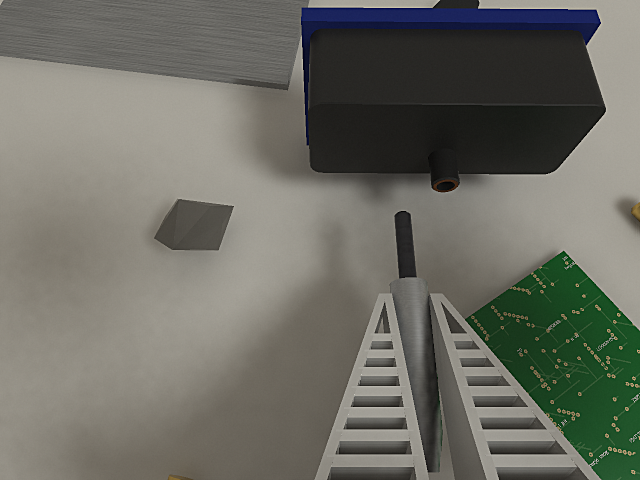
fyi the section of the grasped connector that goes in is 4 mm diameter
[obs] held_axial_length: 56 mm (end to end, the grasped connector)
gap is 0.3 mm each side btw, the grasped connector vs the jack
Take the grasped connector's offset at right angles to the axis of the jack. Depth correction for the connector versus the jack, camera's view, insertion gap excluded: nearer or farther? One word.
farther
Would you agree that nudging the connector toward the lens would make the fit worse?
Yes
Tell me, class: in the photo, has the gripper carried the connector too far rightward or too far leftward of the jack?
It has carried it too far leftward.
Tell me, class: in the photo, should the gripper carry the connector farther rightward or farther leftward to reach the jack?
It should carry it farther rightward.
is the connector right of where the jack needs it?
no
